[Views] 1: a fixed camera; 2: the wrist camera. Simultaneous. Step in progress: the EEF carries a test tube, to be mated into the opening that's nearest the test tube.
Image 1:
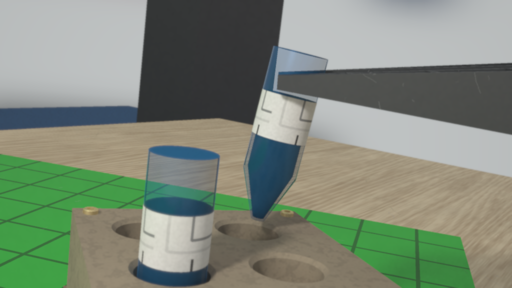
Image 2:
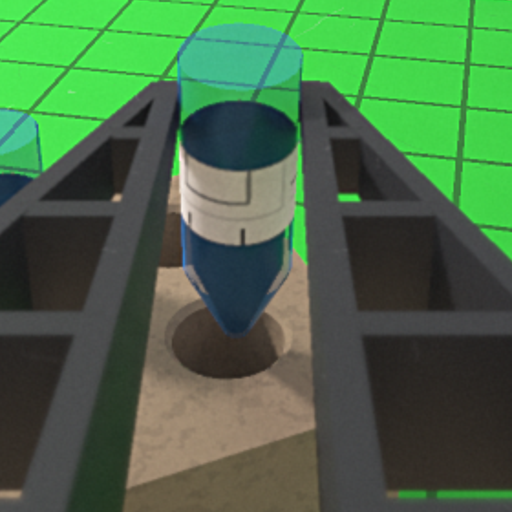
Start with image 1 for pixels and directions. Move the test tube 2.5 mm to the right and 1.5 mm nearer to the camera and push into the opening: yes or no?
No. That move goes the wrong way. Swing the test tube's tail end 7° to the left, pivoting on its tip. Move the test tube 2.5 mm to the left and 1.5 mm nearer to the camera. Then slide it straight in.
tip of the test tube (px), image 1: (257, 219)
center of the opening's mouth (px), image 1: (248, 228)
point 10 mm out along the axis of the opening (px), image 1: (252, 200)
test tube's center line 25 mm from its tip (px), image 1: (276, 148)
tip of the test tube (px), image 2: (236, 328)
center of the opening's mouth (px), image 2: (228, 334)
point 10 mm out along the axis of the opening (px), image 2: (227, 289)
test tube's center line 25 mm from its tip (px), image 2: (237, 222)
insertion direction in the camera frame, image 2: [-0.01, 0.89, 0.45]
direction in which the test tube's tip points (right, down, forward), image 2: [-0.03, 0.83, 0.56]
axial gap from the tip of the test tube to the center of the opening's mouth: 3.3 mm
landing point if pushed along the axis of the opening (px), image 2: (236, 343)
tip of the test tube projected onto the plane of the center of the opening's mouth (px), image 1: (256, 228)

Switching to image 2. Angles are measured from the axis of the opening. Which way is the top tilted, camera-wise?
Toward the camera.

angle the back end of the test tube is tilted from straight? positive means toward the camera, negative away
+7°
